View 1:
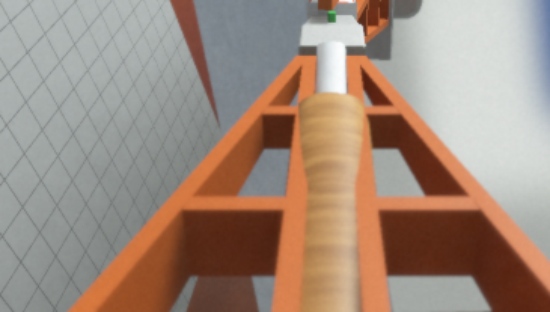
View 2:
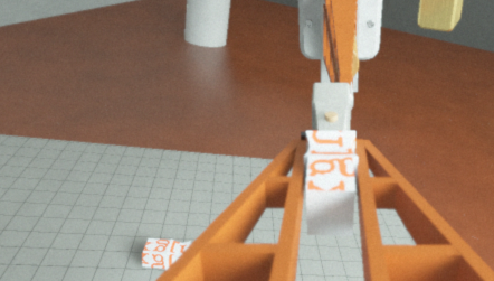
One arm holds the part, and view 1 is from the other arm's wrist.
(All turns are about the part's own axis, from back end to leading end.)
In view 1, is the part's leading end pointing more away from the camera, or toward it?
Toward
